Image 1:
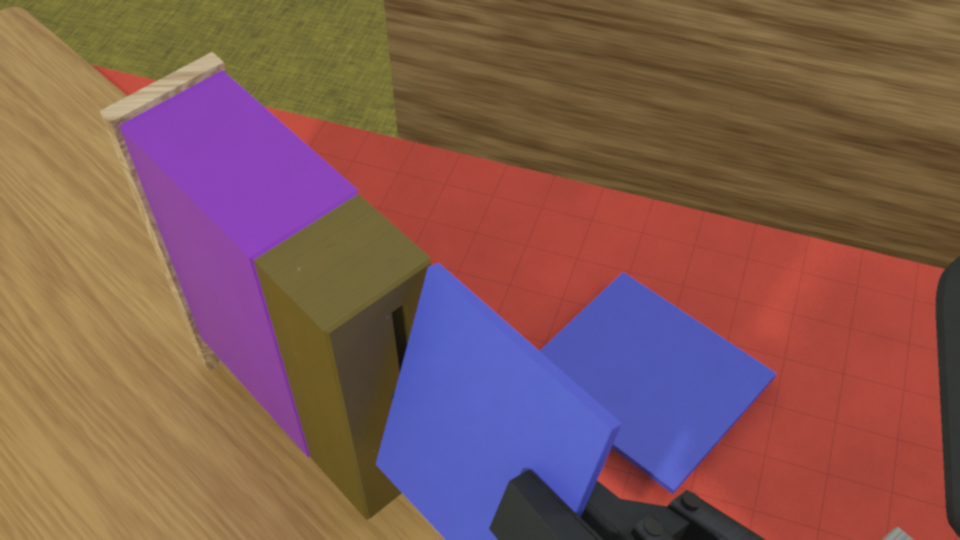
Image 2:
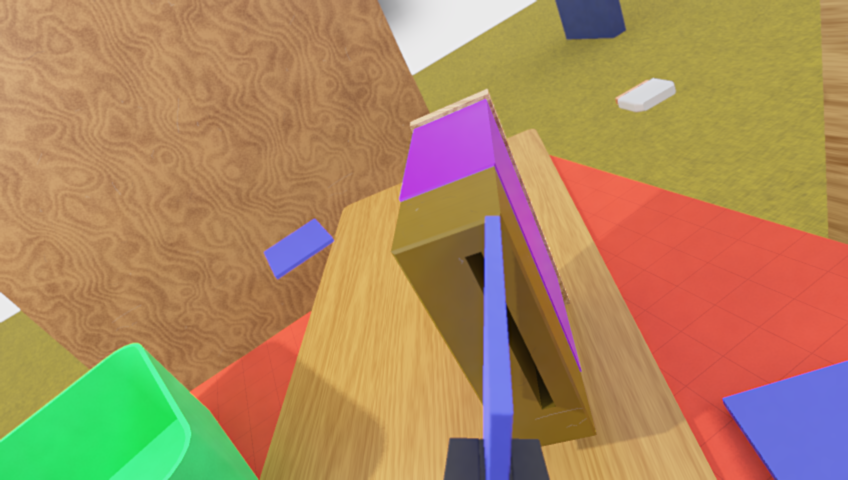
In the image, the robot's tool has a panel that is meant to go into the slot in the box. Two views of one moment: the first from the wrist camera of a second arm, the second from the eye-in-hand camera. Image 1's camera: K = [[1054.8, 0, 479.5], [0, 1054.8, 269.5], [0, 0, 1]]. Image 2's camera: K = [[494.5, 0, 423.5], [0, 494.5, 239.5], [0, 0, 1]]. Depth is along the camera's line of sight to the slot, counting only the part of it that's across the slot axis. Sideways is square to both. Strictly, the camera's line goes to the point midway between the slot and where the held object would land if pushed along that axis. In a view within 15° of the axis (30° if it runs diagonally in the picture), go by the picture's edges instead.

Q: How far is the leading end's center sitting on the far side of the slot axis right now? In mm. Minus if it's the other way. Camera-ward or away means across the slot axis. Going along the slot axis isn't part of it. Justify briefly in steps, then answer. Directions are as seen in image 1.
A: Image 1: leading end at (404, 369), slot at (408, 383)
Image 2: leading end at (490, 319), slot at (515, 339)
Let g be the gap along the axis, d the offset away from image 1's camera, and s the offset downward in image 1
s ≈ -1.8 mm
In image 1 it looks -3.2 mm out along the axis: 0.89 g + 0.45 d = -3.2
In image 2 it looks -6.4 mm across the axis (right is positive): 0.55 d - 0.83 s = -6.4
Solving: g = 3.7 mm, d = -14.4 mm
So: -14.4
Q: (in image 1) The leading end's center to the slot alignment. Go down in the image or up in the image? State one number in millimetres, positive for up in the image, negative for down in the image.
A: -1.8
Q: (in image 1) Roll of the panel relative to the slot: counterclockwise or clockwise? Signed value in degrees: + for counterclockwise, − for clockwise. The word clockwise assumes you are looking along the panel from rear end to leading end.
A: -22
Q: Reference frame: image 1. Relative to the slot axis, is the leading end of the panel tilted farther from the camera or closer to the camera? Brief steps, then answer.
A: Leading end at (404, 369)
30 mm back along its center line: (480, 444)
If it were straight, that would be at (482, 446)
The difference has a component of 2.2 px closer to the camera
At about 1.51 px/mm, that's 2.2 / 1.51 = 1.5 mm
Its rear end leans asin(1.5 / 30) = 3° that way, so its leading end points farther from the camera
So: Farther
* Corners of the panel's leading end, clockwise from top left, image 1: (427, 266), (438, 262), (385, 459), (375, 463)
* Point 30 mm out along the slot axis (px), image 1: (482, 456)
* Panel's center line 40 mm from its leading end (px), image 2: (493, 437)
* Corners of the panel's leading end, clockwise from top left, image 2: (485, 216), (499, 216), (493, 399), (483, 399)
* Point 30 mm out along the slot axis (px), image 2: (525, 423)
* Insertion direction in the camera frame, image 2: [0.06, -0.55, 0.83]
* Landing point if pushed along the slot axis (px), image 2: (489, 310)
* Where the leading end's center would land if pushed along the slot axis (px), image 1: (396, 361)
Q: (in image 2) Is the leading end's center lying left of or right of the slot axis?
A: Left
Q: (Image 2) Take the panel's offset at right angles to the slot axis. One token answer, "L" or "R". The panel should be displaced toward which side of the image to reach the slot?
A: R
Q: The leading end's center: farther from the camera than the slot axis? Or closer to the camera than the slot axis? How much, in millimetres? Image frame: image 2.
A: Closer, 12.7 mm
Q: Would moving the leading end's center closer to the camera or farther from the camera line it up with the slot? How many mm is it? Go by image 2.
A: Farther, 12.7 mm
